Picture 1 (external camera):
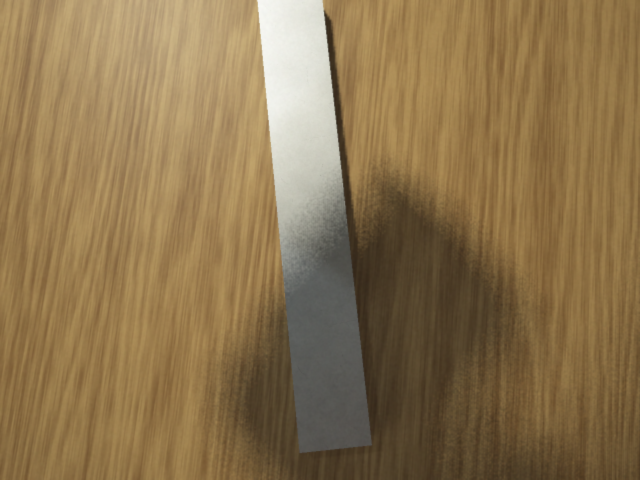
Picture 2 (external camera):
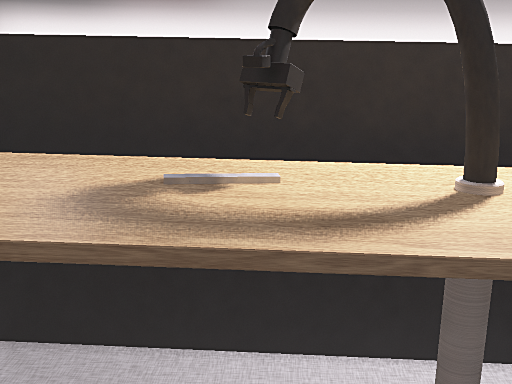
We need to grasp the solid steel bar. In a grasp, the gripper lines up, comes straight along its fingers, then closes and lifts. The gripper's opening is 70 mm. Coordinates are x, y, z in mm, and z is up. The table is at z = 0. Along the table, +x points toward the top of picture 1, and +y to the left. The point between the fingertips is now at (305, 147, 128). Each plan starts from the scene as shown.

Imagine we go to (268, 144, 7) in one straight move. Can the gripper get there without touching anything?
No.

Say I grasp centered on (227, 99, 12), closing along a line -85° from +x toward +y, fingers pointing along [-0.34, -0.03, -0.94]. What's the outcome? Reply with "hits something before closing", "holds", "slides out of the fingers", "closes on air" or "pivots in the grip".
holds

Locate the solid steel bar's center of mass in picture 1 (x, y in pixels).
(311, 209)

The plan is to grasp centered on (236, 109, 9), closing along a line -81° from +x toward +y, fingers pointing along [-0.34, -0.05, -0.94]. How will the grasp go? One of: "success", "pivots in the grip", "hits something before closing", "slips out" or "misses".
success

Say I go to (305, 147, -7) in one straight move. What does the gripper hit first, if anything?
The solid steel bar

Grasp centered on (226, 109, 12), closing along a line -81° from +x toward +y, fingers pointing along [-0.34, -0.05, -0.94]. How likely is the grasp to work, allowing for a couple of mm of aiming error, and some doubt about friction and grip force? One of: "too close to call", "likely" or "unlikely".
likely
